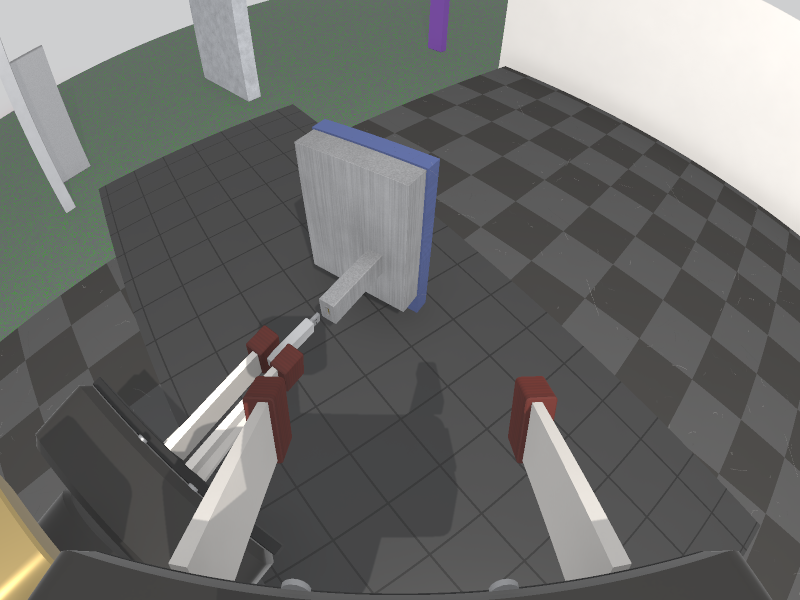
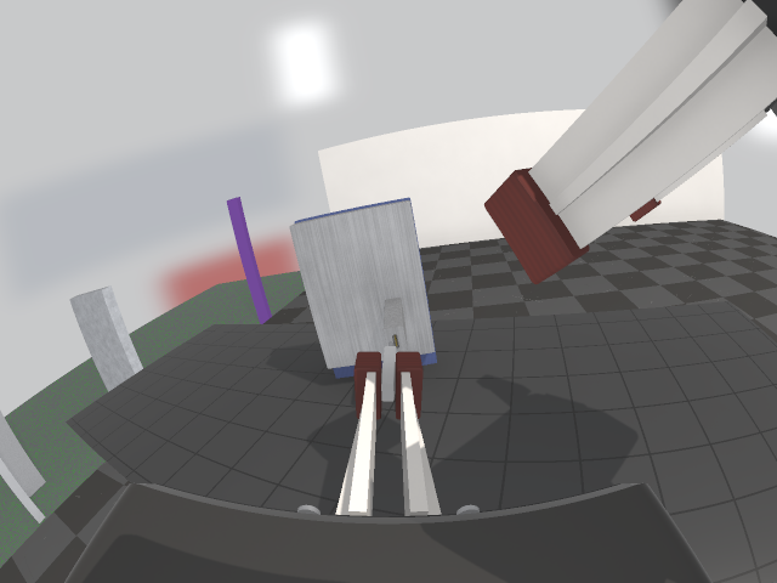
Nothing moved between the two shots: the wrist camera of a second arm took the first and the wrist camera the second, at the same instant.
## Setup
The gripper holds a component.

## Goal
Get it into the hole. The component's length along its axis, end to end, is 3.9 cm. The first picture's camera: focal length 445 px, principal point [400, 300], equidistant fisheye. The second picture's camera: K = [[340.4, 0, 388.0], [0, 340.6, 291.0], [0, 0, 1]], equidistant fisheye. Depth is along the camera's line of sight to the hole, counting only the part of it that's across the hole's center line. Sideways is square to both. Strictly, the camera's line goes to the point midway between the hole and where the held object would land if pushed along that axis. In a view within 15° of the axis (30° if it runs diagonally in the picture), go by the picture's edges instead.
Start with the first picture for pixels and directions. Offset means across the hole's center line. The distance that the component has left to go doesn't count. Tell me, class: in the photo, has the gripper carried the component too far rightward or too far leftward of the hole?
It has carried it too far leftward.
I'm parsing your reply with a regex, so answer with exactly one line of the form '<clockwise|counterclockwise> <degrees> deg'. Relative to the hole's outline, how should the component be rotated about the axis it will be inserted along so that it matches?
counterclockwise 10 deg
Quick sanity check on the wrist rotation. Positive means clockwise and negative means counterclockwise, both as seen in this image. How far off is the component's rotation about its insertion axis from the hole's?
10°
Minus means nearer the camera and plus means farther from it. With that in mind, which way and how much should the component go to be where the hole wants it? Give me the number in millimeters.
-2.1 mm
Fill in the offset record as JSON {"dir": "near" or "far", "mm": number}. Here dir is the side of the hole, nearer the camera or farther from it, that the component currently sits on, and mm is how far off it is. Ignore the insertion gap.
{"dir": "far", "mm": 2.1}
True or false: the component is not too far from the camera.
False
